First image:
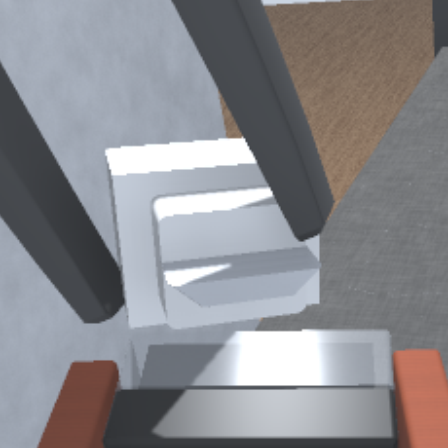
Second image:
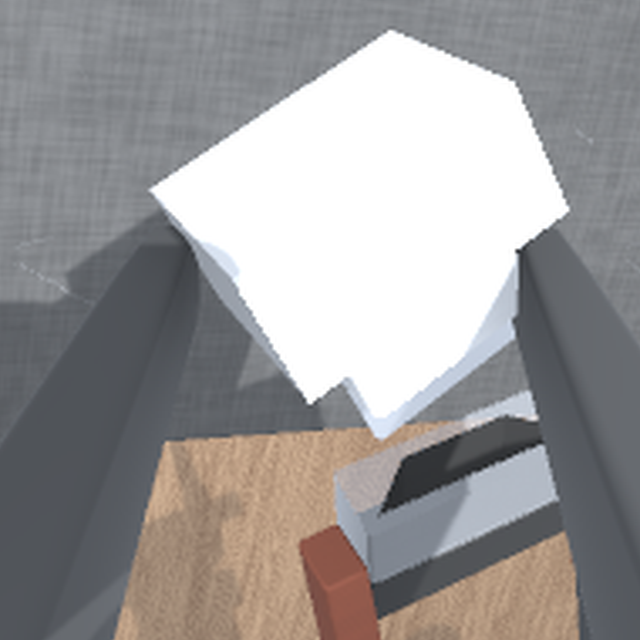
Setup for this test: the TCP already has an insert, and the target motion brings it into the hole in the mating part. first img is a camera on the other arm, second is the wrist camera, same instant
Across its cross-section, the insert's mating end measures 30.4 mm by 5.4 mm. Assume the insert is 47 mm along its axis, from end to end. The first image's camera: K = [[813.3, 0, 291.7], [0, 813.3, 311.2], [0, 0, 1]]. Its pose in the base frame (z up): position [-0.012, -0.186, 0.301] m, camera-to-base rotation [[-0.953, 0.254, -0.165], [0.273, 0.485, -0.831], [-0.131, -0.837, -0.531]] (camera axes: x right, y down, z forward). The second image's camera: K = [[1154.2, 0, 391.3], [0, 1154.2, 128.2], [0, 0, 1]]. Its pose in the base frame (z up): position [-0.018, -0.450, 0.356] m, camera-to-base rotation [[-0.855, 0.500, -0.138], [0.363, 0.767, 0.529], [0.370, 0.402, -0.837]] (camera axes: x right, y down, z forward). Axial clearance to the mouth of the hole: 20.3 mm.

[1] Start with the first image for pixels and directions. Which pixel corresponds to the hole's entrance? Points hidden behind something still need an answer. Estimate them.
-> (261, 361)

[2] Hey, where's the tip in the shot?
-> (248, 289)

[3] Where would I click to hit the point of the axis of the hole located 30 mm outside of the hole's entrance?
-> (271, 257)

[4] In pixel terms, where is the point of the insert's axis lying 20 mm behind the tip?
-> (228, 252)

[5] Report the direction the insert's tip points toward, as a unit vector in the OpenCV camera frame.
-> [0.27, 0.42, -0.87]

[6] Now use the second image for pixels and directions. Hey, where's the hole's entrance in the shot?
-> (467, 453)

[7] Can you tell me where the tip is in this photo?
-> (448, 375)

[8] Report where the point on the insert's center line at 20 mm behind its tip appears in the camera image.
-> (398, 283)

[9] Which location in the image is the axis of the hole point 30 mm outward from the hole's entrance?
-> (472, 323)

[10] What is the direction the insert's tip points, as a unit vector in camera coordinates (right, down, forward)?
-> [0.39, 0.79, 0.46]

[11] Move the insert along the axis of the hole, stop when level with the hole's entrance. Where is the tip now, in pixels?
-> (446, 460)

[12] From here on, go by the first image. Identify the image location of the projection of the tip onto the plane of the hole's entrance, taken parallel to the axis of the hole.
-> (239, 362)

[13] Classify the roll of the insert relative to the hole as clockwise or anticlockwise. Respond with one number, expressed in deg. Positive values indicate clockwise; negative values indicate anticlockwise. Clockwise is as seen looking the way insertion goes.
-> -4

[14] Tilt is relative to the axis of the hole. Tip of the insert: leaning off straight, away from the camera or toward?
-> Toward

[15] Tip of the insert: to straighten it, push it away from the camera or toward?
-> Away

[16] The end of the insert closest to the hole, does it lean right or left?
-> It leans right.

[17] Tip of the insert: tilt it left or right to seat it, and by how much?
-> Left by 16°

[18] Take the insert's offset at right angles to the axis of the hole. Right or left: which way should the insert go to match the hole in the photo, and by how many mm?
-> Right, 4 mm

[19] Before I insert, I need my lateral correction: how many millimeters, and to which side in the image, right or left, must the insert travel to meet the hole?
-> 4 mm, right

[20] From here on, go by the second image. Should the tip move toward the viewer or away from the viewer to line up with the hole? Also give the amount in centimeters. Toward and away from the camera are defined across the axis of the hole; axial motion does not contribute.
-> 0.2 cm away
